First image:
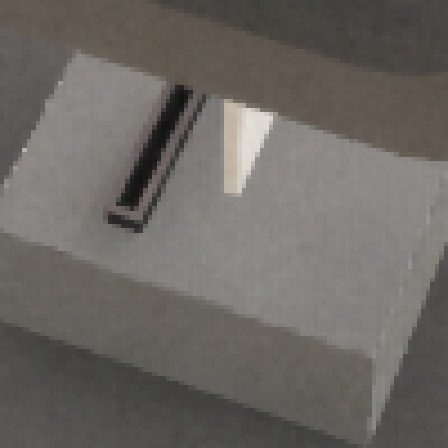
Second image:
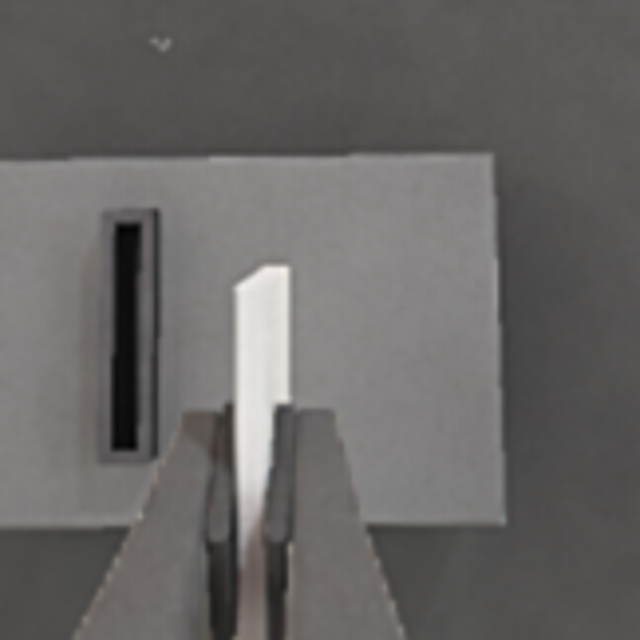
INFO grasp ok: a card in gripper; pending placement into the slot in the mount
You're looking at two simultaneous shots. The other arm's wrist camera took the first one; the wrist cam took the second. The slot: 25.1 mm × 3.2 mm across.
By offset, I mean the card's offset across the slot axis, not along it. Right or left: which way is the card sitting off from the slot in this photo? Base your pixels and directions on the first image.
right
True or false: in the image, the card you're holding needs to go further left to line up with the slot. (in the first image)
True
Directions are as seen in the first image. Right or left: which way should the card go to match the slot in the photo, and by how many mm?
Left, 15.3 mm
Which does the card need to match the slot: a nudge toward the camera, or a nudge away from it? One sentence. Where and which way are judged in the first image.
It needs a nudge away from the camera.
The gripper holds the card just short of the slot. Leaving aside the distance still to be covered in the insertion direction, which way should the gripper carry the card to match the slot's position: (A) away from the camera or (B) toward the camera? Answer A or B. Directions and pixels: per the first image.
A
